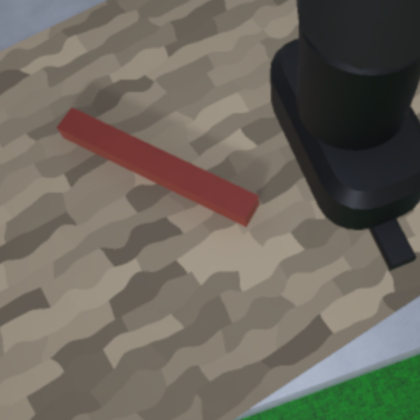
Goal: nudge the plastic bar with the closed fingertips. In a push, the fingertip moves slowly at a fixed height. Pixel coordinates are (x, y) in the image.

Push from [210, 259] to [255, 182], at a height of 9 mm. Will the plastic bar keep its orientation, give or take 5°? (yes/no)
no
